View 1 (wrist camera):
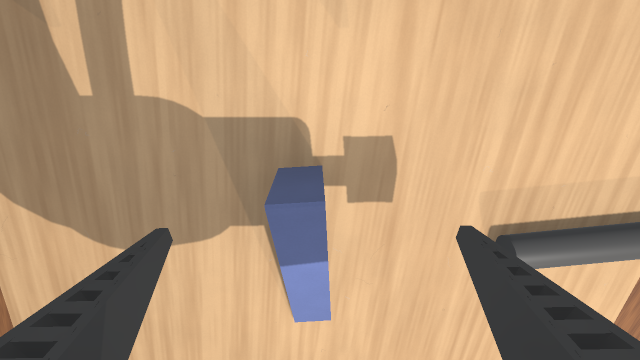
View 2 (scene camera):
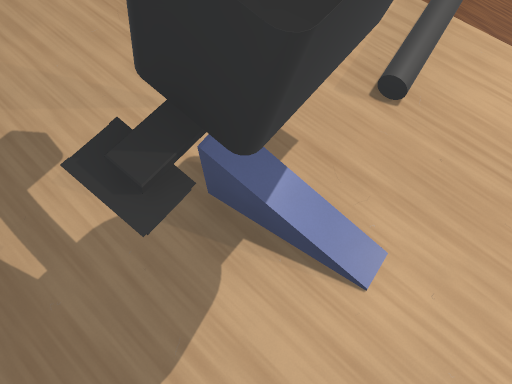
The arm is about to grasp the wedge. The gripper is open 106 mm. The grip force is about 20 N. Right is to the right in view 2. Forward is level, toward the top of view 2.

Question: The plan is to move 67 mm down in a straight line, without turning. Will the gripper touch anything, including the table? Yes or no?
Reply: Yes
